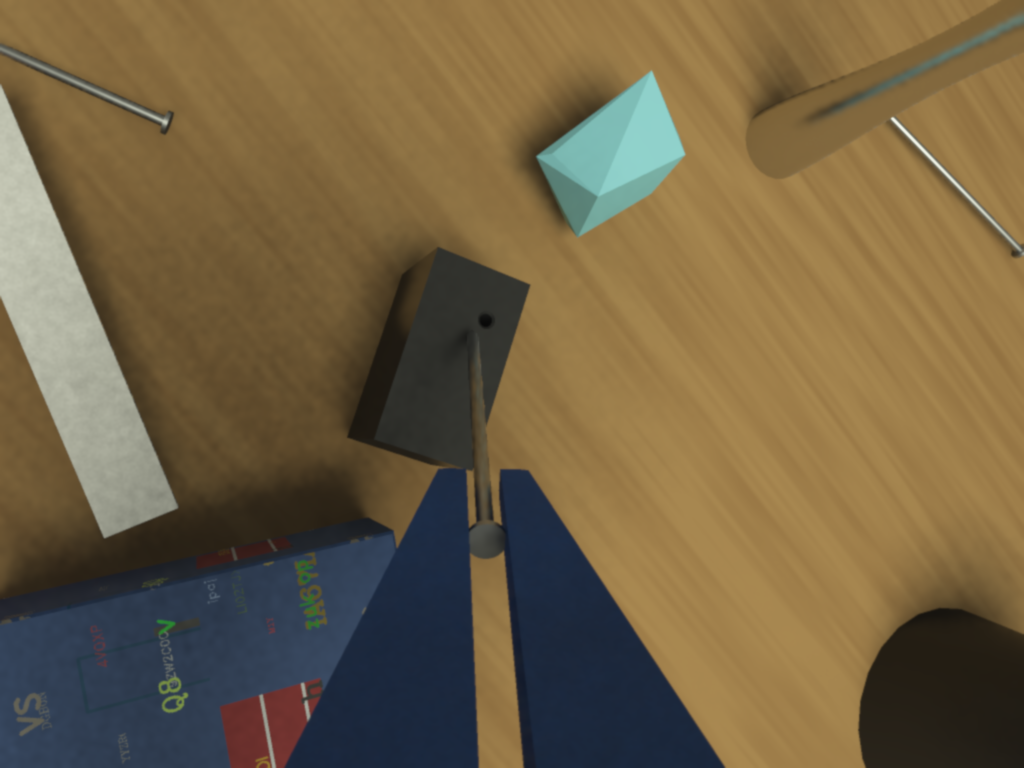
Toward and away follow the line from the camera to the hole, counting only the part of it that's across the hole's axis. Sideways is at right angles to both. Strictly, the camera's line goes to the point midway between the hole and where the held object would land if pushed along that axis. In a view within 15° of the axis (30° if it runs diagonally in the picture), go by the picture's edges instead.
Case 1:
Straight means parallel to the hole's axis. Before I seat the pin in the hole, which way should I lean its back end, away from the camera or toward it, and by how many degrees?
Away from the camera, by 25 degrees.
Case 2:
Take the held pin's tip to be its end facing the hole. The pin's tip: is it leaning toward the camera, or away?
away
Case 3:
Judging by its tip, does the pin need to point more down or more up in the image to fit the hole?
down
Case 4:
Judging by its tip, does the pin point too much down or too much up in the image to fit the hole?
up
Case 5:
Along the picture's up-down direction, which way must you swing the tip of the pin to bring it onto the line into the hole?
Downward
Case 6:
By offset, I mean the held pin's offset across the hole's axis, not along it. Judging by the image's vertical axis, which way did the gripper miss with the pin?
Down
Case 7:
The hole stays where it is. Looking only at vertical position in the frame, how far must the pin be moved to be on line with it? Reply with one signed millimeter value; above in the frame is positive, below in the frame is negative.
+1.2 mm
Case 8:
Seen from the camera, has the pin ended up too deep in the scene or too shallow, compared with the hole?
Too shallow
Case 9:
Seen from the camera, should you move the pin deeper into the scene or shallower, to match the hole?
Deeper
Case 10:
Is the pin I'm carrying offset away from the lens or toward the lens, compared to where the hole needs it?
It's offset toward the lens.
